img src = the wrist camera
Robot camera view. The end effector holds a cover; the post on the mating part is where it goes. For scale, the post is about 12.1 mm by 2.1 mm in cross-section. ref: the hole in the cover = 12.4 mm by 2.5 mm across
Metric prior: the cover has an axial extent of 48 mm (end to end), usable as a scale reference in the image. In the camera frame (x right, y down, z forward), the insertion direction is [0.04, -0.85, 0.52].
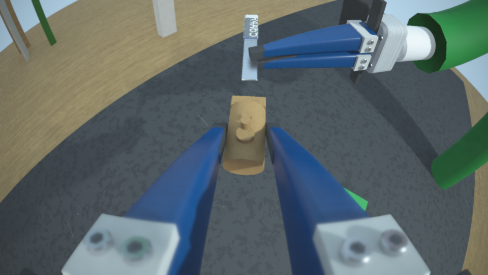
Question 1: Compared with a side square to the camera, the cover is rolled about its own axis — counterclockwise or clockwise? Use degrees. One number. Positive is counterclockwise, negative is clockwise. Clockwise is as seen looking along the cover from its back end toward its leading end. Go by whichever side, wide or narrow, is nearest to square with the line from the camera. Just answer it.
2.6
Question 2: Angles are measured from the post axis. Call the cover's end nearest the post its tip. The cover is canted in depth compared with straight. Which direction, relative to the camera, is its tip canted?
Away from the camera
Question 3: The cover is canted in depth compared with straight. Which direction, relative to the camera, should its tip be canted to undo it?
Toward the camera
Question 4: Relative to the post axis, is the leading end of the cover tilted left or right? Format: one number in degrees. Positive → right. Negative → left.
2.1
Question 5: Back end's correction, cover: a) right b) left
a
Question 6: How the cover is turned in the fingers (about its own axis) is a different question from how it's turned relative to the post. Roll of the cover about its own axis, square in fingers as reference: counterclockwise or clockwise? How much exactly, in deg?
clockwise, 0.2 degrees
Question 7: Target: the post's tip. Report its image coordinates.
(249, 80)
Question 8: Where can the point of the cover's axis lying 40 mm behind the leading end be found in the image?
(244, 154)
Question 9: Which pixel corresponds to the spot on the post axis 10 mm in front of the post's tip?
(249, 90)
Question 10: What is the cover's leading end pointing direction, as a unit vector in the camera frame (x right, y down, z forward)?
[0.07, -0.83, 0.55]
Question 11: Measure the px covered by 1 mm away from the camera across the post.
1.0
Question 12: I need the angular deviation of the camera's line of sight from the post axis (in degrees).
43.5 degrees
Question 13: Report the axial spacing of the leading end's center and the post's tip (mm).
21.3 mm
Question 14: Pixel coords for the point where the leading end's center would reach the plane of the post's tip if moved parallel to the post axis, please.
(249, 80)
